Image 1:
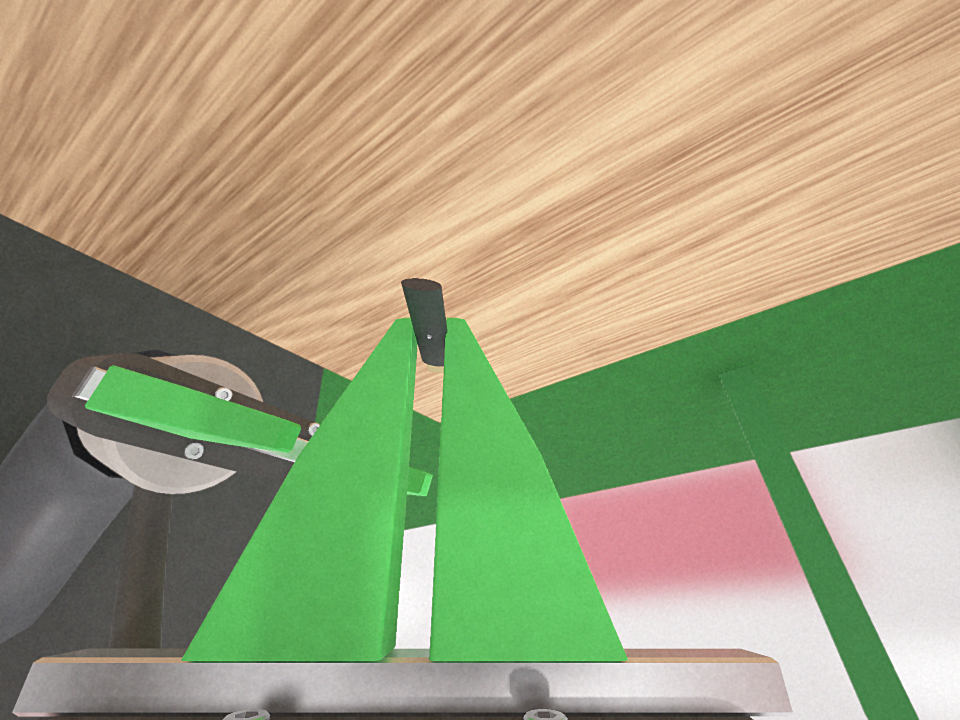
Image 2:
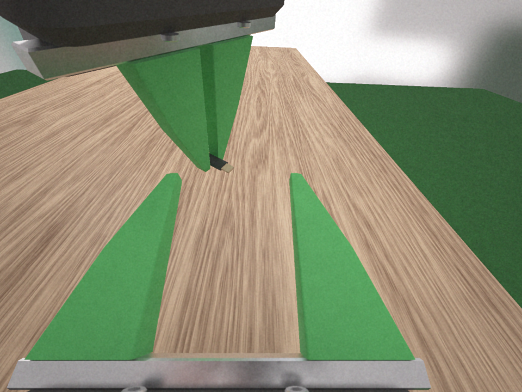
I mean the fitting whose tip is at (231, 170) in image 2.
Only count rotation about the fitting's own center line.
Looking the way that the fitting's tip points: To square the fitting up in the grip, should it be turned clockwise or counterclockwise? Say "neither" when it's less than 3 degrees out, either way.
Counterclockwise
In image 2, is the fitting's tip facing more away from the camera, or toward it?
Toward
